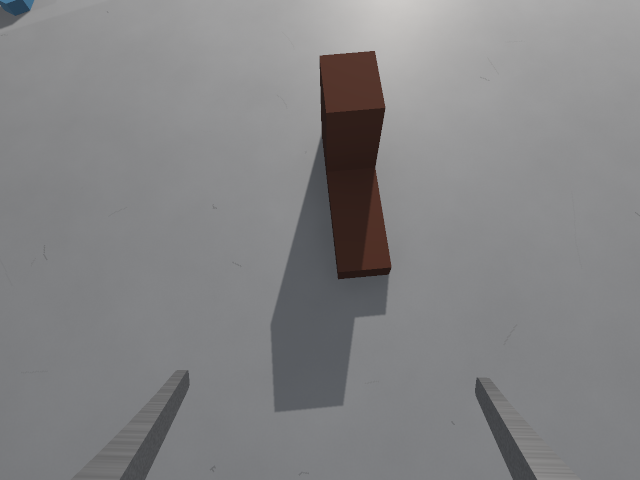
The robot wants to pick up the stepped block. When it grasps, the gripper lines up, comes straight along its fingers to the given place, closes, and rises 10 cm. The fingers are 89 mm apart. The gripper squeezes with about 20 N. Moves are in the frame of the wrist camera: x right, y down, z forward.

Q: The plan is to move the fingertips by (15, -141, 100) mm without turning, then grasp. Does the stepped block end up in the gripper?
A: Yes
